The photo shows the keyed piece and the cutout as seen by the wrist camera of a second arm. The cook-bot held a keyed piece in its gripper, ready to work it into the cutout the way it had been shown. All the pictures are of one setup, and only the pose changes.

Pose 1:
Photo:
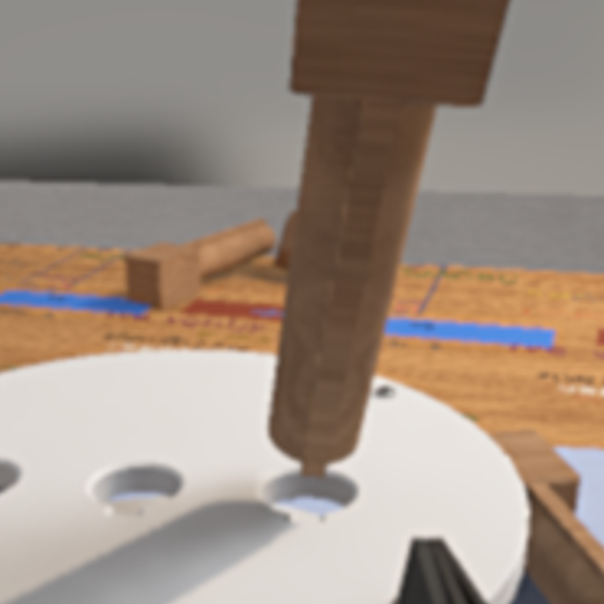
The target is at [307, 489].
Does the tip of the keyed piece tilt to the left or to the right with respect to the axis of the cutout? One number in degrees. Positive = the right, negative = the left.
-7
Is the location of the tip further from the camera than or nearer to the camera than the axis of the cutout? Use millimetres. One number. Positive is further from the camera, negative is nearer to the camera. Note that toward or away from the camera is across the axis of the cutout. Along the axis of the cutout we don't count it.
-3.3
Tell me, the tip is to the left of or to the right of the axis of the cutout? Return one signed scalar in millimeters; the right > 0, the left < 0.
1.0
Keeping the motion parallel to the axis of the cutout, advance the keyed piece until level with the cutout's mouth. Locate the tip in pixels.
[312, 497]
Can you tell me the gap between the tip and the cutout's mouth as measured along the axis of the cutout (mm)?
14.0 mm

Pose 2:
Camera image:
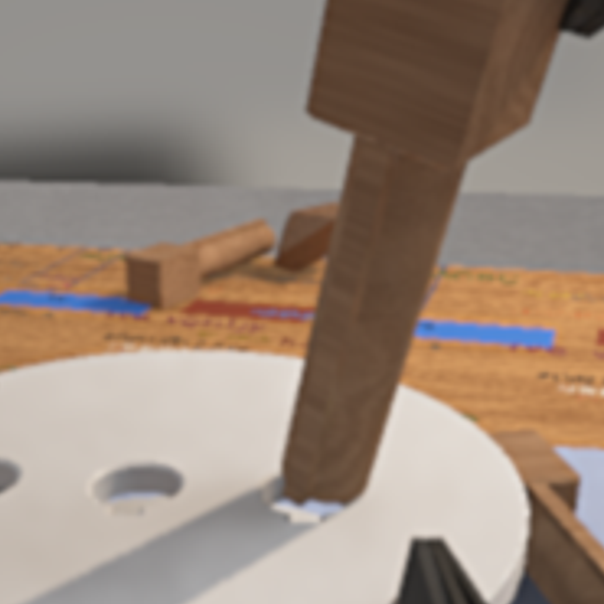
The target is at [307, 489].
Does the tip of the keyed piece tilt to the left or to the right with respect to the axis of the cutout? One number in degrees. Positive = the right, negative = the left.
-10
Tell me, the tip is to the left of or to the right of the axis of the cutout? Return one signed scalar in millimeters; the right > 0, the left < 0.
3.2
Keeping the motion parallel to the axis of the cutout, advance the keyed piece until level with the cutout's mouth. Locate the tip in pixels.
[324, 488]
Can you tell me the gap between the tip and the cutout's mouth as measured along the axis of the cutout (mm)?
3.5 mm

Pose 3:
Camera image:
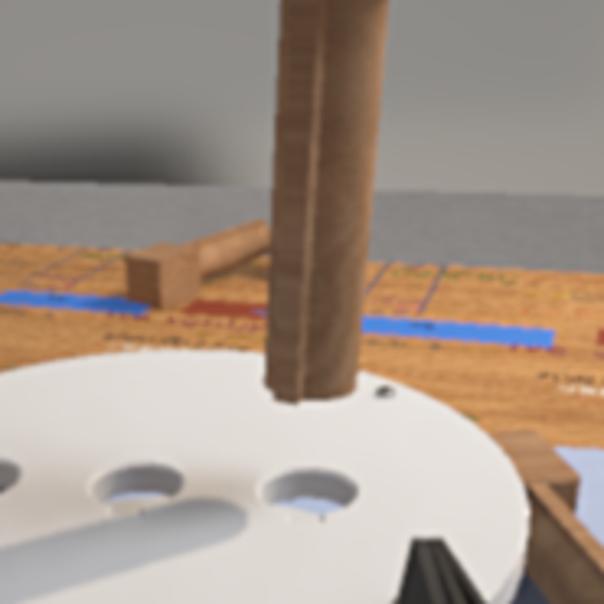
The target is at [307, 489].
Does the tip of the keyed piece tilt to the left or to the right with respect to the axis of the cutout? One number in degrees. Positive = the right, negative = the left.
-3
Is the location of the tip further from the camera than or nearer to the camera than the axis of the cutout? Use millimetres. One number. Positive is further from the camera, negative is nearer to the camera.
-0.3
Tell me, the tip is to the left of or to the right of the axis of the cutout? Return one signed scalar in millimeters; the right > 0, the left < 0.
0.3
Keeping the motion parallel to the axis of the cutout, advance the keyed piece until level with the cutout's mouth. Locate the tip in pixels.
[308, 490]
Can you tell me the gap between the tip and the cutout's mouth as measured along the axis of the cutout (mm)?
22.3 mm

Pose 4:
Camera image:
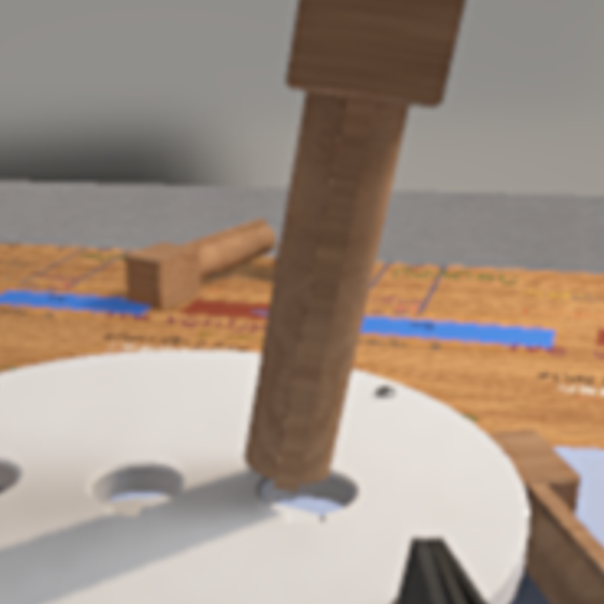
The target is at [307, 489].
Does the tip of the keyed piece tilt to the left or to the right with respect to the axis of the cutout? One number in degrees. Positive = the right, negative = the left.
-10
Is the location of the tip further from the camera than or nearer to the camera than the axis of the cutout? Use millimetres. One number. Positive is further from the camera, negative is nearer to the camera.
3.1
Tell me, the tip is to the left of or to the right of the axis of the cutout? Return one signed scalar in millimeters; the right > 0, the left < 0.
-4.0
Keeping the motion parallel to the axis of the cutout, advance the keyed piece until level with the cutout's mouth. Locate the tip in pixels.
[286, 481]
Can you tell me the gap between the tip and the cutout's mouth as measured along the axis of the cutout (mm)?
4.4 mm

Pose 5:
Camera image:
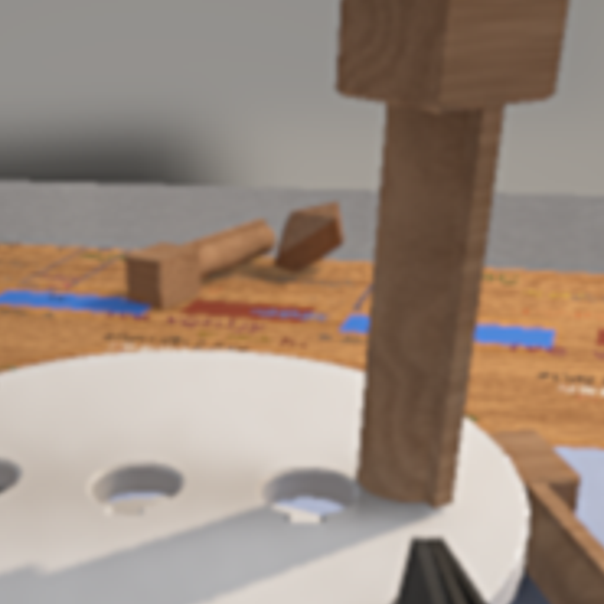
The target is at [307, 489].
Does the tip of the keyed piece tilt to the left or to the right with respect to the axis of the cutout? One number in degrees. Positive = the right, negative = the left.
-2
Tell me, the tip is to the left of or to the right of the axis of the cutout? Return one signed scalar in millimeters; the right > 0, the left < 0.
18.0
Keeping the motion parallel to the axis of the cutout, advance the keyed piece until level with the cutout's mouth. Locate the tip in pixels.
[401, 488]
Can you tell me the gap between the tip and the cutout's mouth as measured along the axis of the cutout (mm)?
1.9 mm
